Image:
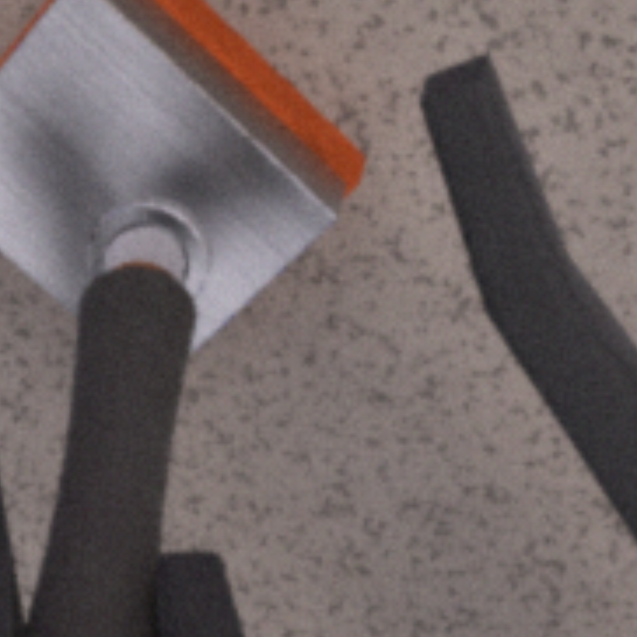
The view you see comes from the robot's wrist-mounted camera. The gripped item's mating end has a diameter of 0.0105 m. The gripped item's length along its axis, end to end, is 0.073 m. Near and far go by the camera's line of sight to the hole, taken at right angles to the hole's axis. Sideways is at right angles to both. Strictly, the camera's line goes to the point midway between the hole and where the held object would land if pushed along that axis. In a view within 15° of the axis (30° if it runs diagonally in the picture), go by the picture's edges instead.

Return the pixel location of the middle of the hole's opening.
(146, 263)
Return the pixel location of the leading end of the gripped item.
(145, 259)
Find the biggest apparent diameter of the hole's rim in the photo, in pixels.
86
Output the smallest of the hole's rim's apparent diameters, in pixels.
78
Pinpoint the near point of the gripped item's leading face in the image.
(161, 231)
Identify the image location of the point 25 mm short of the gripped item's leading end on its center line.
(127, 384)
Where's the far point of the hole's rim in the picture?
(128, 297)
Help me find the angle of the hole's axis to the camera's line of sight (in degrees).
25.7
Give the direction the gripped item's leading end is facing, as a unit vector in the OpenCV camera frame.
[0.13, -0.73, 0.67]
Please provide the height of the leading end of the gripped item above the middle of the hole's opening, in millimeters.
9.6
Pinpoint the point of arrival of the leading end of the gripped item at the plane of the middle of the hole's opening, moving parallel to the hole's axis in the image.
(159, 231)
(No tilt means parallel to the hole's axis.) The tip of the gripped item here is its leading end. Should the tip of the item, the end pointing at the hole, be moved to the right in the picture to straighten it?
Yes
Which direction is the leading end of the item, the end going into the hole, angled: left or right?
left
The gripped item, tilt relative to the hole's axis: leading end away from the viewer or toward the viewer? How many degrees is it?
9.4° toward
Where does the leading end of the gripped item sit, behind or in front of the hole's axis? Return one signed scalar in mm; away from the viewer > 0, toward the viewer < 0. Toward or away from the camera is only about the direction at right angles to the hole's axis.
-5.0
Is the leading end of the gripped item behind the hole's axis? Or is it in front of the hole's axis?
In front
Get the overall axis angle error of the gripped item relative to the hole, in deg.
14.9
